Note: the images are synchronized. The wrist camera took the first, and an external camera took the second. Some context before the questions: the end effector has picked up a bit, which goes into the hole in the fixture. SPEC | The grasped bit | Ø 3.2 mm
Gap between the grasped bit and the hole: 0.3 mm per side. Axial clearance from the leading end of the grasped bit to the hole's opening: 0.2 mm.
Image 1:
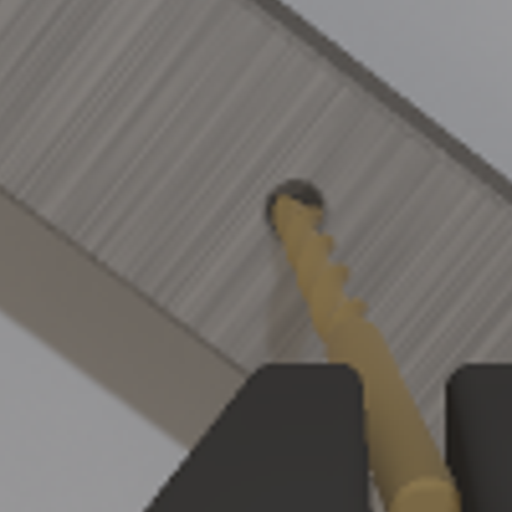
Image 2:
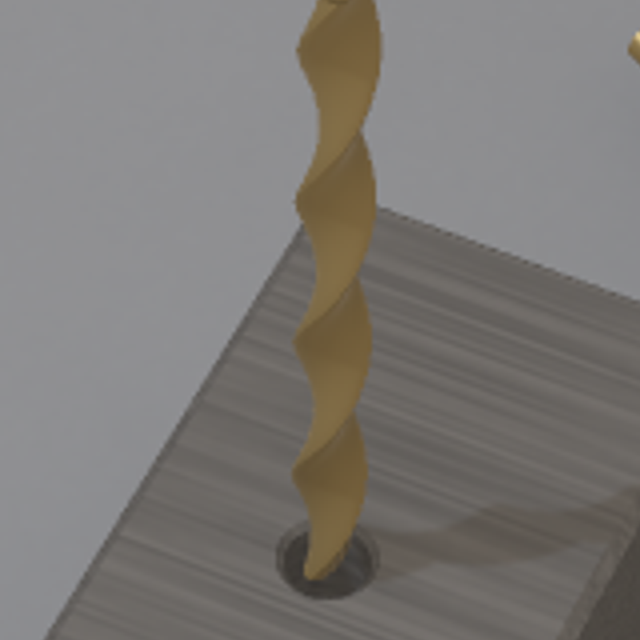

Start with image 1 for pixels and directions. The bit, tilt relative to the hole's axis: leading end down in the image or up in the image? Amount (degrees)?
0 deg
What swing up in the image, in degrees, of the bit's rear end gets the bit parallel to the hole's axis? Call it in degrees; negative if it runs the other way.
0
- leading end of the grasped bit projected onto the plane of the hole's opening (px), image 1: (295, 212)
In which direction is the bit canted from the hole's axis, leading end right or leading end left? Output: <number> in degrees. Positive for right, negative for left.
-3
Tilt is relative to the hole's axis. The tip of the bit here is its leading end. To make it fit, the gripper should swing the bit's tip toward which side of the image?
Right
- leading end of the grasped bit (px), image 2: (327, 555)
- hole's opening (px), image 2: (327, 558)
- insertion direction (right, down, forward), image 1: [-0.04, -0.20, 0.98]
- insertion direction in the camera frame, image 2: [0.03, 0.52, 0.85]
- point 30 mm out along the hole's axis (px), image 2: (344, 81)
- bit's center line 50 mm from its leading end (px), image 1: (394, 440)
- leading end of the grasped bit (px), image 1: (295, 212)
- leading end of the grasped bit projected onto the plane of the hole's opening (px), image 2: (327, 558)
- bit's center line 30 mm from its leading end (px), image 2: (339, 42)
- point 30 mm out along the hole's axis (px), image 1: (313, 324)
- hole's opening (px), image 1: (295, 212)
